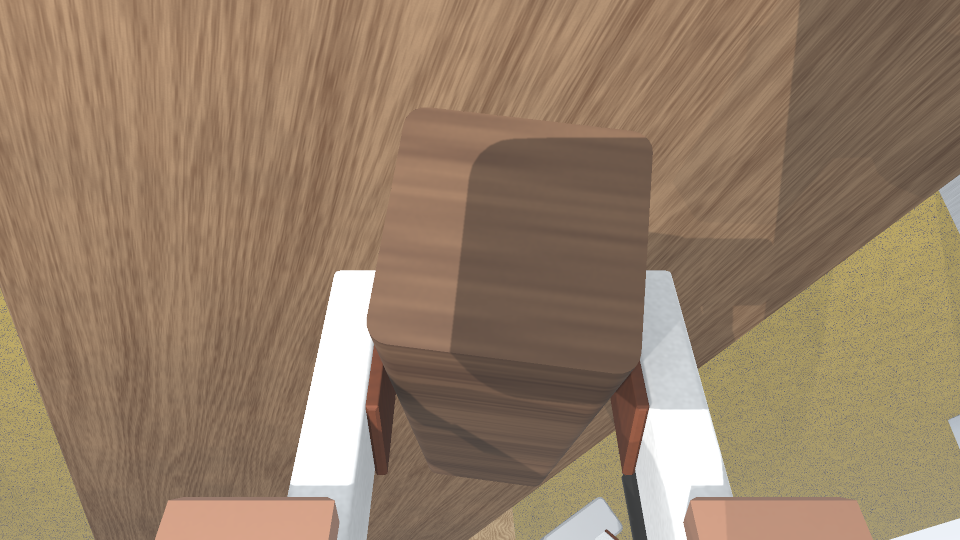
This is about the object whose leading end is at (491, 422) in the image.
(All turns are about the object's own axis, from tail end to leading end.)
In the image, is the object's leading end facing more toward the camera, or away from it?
away

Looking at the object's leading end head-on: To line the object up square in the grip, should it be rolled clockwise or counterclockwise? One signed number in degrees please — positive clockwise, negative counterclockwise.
7
